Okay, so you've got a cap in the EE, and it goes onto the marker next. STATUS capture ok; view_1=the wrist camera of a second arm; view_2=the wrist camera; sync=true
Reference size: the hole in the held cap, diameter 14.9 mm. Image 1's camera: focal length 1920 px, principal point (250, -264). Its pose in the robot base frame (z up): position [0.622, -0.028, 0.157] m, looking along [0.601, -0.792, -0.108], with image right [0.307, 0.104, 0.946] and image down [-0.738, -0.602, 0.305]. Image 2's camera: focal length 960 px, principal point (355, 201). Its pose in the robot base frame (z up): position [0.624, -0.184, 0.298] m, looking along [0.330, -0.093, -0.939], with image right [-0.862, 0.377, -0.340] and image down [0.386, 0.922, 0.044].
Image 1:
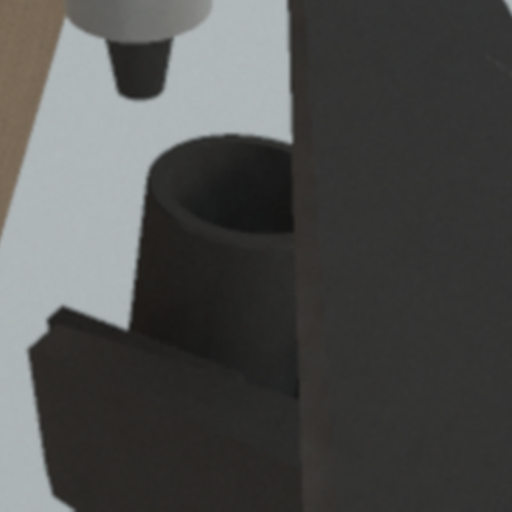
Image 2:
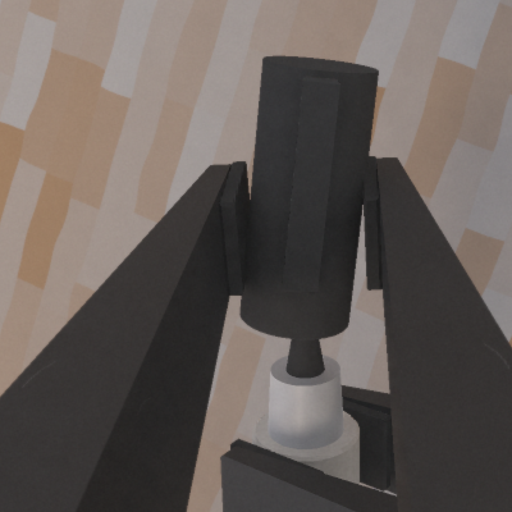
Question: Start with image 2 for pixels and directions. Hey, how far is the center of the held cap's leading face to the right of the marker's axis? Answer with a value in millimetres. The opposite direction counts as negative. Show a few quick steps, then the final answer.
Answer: Leading end at (294, 319), marker at (305, 327)
Gap along the axis ≈ 6.8 mm
Pushed straight on, it lands at (294, 355)
Its miss has a component of 10.4 px to the left
Scale that way ≈ 5.69 px/mm
Offset = 10.4 / 5.69 = 1.8 mm
=> -1.8

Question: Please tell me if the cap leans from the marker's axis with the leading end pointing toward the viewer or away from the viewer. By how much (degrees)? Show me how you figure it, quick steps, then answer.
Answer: If it were straight, the cap would be seen about 65° from end-on
It's seen about 69° from end-on
Its tail end leans 69 - 65 = 4° away from the viewer, so its leading end points toward the viewer
=> 4° toward

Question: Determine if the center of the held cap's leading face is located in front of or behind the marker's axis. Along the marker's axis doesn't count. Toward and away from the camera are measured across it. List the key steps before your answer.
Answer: Image 2: leading end at (294, 319), marker at (305, 327)
Image 1: leading end at (251, 186), marker at (140, 88)
Let g be the gap along the axis, d the offset away from image 2's camera, and s the offset to the right in image 2
s ≈ -1.8 mm
In image 2 it looks 1.5 mm out along the axis: 0.9 g + 0.43 d = 1.5
In image 1 it looks 9.4 mm across the axis (right is positive): -0.76 d - 0.65 s = 9.4
Solving: g = 6.8 mm, d = -10.8 mm
=> In front
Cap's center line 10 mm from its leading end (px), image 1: (237, 284)
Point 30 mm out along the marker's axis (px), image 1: (147, 365)
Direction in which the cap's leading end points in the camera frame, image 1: [0.12, -0.94, -0.31]
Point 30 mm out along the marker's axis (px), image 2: (303, 168)
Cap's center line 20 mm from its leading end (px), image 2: (306, 204)
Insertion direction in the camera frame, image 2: [-0.01, 0.95, 0.31]
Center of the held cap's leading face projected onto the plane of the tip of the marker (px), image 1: (251, 118)

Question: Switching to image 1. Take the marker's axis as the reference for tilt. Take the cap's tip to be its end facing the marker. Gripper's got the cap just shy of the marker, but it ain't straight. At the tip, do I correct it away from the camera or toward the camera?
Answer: Toward

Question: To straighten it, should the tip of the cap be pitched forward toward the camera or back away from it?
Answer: The tip should be pitched forward toward the camera.

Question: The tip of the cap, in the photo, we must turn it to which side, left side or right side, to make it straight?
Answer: left
